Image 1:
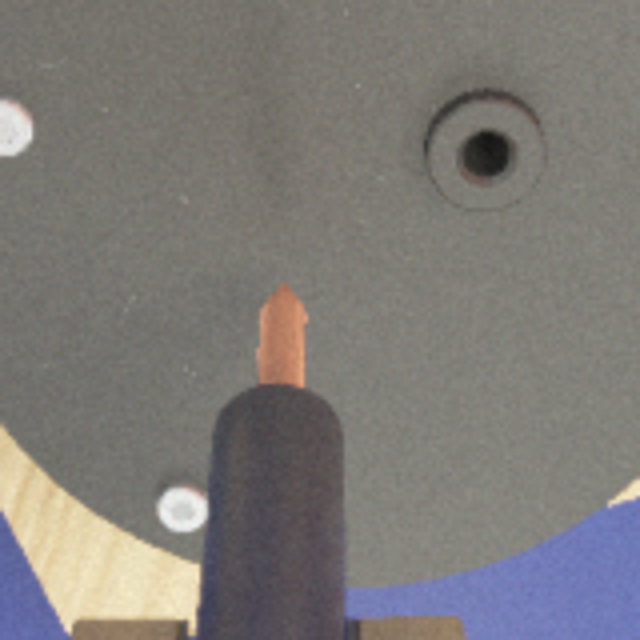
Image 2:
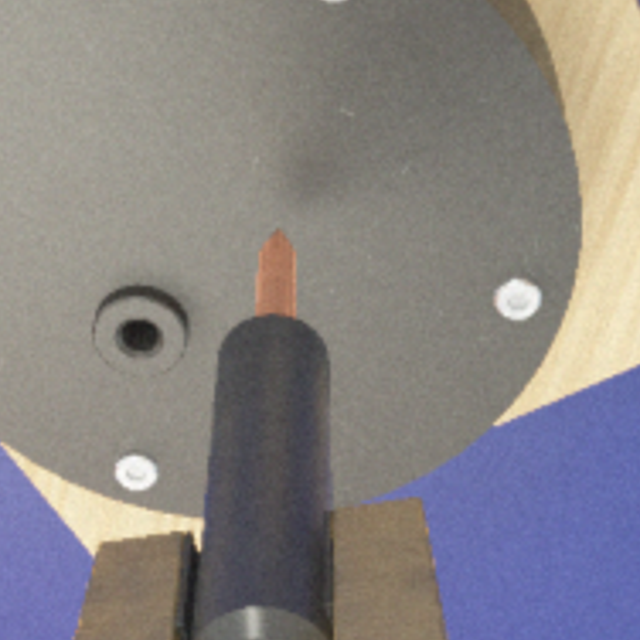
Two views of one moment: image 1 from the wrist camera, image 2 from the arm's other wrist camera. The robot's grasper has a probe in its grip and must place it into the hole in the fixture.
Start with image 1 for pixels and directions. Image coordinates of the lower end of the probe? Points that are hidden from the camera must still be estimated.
(284, 285)

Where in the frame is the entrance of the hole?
(487, 157)

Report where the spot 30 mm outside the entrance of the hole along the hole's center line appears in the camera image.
(517, 271)

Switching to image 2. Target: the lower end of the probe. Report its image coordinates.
(278, 231)

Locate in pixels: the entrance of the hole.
(139, 338)

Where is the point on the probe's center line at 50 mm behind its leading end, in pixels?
(270, 437)

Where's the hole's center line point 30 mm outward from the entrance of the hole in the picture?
(113, 464)

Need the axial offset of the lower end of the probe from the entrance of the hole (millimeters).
1.4 mm

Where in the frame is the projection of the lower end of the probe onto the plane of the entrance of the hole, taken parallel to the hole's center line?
(279, 225)

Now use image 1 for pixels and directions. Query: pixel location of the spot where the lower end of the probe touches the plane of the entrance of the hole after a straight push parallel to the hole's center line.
(284, 279)

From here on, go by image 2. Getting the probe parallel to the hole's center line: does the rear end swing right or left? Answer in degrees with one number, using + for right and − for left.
-1

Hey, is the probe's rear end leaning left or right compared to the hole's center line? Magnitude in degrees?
Right, 1°

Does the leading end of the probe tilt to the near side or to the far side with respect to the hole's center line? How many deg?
Far side, 2°

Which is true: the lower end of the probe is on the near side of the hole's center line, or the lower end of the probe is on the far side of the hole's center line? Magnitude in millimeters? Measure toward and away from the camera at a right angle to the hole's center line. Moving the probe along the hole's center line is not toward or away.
Near side, 21.7 mm

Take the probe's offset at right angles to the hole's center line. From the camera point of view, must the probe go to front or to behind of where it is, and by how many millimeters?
To behind, 21.7 mm

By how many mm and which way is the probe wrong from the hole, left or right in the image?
16.8 mm right

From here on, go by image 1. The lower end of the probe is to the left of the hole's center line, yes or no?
Yes

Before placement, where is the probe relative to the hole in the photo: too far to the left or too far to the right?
It's too far to the left.

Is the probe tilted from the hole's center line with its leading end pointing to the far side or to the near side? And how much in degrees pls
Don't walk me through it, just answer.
Near side, 1°

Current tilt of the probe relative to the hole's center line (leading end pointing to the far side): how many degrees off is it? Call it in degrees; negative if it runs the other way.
-1
